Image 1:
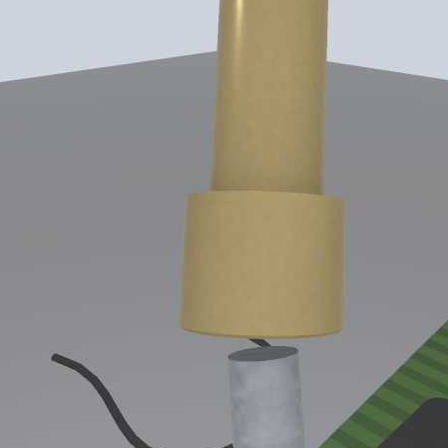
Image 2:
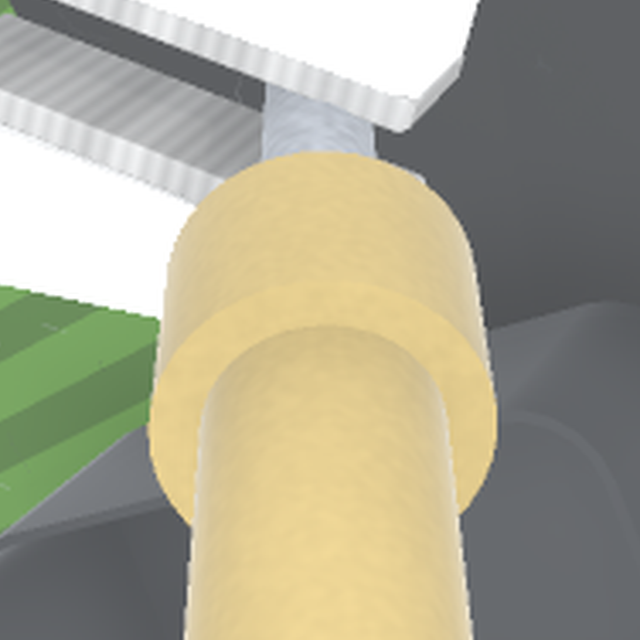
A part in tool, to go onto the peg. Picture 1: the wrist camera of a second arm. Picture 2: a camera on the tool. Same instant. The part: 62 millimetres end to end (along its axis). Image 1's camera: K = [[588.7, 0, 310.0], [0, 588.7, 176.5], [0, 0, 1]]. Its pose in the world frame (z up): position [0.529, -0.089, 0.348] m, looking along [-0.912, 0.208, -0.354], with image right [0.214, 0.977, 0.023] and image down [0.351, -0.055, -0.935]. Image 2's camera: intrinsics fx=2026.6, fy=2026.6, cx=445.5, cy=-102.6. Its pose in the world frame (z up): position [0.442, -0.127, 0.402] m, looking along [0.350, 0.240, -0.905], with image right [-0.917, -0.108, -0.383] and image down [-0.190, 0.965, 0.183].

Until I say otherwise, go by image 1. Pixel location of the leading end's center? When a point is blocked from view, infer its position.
x=261, y=327

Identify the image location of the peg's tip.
x=263, y=353

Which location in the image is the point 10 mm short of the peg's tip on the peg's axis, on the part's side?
x=256, y=249

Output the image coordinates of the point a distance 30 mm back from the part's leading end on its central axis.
x=273, y=30

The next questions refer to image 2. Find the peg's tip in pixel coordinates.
x=319, y=265

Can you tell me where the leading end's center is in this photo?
x=321, y=286

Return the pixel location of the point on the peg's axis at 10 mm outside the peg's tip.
x=320, y=354

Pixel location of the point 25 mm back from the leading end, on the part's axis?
x=328, y=620

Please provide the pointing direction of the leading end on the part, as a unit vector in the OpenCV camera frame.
[-0.07, -0.35, 0.93]

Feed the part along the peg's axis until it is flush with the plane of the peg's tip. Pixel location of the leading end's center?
x=320, y=265

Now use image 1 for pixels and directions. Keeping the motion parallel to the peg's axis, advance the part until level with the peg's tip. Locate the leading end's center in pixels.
x=263, y=353

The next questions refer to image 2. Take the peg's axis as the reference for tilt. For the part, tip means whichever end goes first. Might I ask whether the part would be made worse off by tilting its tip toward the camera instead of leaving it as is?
Yes

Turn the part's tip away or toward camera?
away

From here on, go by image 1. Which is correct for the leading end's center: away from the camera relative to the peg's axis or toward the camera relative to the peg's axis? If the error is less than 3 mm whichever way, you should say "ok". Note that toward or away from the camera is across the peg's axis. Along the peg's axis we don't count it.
ok

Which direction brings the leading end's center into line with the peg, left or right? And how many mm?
0.0 mm
